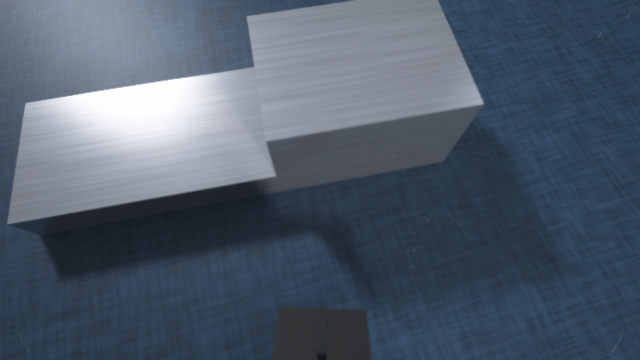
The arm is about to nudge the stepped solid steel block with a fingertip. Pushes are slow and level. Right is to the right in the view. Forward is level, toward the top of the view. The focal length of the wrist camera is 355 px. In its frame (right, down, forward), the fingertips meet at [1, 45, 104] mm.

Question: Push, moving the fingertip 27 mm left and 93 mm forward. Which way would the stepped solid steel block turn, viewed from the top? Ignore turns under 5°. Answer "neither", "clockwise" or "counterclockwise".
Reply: clockwise
